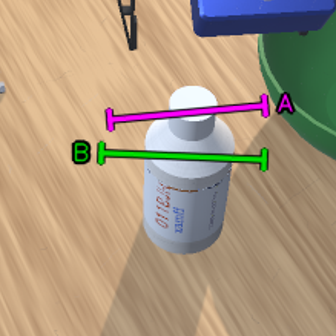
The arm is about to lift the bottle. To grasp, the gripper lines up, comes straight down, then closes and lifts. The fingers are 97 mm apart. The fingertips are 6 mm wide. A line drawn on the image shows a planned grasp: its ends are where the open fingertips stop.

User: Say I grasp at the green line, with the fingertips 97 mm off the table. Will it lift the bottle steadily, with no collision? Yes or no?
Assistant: No
